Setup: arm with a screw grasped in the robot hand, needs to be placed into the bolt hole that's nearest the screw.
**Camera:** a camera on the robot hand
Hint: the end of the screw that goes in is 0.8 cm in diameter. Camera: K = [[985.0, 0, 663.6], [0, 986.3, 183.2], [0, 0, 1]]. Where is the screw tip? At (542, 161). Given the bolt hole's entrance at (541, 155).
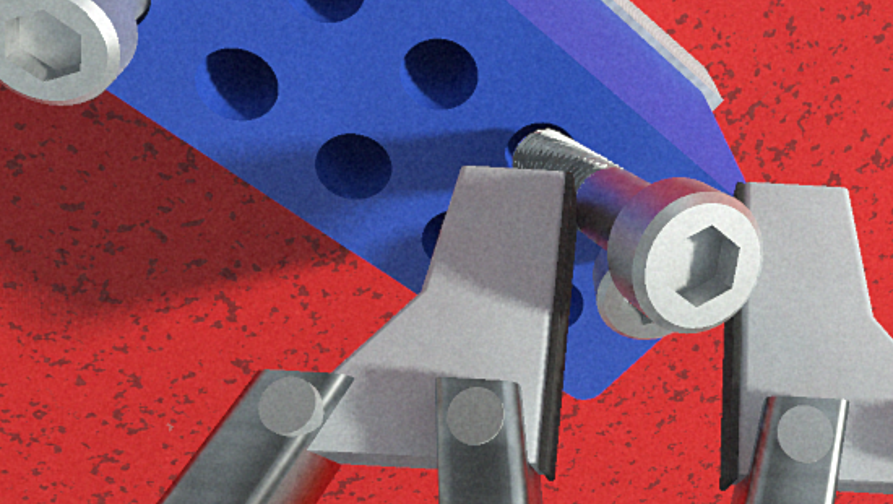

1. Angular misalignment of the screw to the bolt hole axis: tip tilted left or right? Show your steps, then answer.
Tip at (542, 161)
30 mm back along its center line: (647, 229)
If it were straight, that would be at (556, 306)
The difference has a component of 97.6 px right
At about 10.79 px/mm, that's 97.6 / 10.79 = 9.0 mm
Its tail end leans asin(9.0 / 30) = 17° that way, so its tip points left
Final answer: left
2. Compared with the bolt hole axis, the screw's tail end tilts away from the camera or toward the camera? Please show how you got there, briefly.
Tip at (542, 161)
30 mm back along its center line: (647, 229)
If it were straight, that would be at (556, 306)
The difference has a component of 54.4 px toward the camera
At about 9.07 px/mm, that's 54.4 / 9.07 = 6.0 mm
Its tail end leans asin(6.0 / 30) = 12° that way, so its tip points away from the camera
Final answer: toward
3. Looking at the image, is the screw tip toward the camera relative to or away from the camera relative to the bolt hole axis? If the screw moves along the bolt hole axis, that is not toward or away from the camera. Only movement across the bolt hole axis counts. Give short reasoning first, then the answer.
Tip at (542, 161), bolt hole at (541, 155)
Gap along the axis ≈ 3.8 mm
Pushed straight in, it lands at (541, 147)
Its miss has a component of 7.5 px toward the camera
Scale that way ≈ 7.32 px/mm
Offset = 7.5 / 7.32 = 1.0 mm
Final answer: toward
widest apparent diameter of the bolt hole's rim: 72 px
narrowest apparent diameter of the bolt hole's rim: 64 px
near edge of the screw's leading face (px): (537, 130)
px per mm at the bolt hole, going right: 8.2
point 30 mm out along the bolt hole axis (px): (554, 292)
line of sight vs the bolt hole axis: 26°
